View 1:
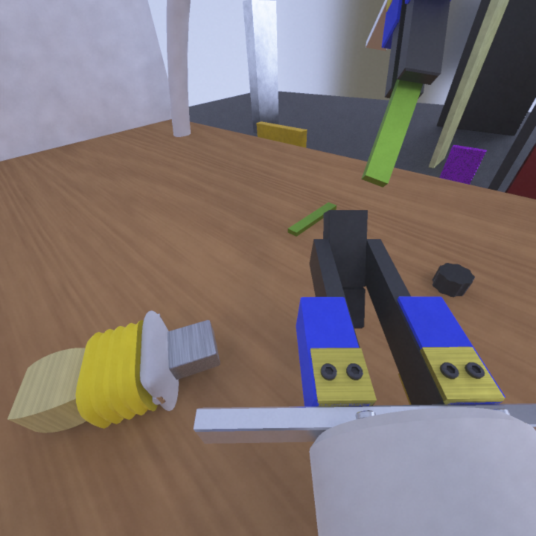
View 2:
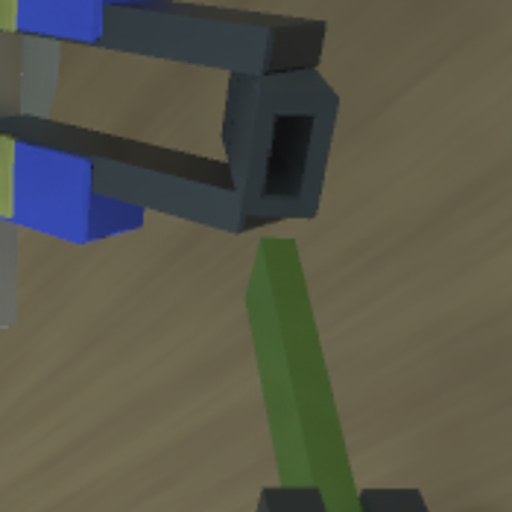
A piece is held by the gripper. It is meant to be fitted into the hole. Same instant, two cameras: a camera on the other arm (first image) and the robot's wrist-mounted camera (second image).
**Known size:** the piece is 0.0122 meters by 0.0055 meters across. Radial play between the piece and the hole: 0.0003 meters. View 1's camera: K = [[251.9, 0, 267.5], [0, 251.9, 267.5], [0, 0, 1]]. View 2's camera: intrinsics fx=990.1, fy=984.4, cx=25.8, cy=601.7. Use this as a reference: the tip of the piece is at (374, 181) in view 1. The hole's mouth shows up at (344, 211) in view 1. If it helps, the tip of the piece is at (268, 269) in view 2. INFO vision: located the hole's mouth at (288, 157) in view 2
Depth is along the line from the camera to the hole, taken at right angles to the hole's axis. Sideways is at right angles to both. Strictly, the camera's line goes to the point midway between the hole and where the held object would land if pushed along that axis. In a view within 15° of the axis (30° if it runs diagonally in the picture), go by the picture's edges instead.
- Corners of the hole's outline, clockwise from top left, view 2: (277, 114), (314, 116), (299, 197), (264, 195)
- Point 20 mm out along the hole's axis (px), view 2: (303, 187)

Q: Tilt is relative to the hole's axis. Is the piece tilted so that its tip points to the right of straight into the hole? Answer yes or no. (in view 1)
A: no

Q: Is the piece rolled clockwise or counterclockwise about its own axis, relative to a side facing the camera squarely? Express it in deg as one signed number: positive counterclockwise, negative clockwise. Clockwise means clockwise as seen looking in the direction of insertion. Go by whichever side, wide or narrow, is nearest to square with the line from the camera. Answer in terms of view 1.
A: 17
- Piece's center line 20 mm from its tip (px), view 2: (287, 354)
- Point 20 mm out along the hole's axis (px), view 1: (345, 172)
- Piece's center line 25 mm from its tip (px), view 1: (390, 136)
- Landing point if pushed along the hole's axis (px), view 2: (260, 241)
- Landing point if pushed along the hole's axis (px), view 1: (373, 211)

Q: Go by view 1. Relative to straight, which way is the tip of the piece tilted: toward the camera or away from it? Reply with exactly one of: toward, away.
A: toward

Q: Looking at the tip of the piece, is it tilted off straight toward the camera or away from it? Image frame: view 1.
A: Toward
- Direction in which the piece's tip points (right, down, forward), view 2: [-0.01, -0.84, 0.54]
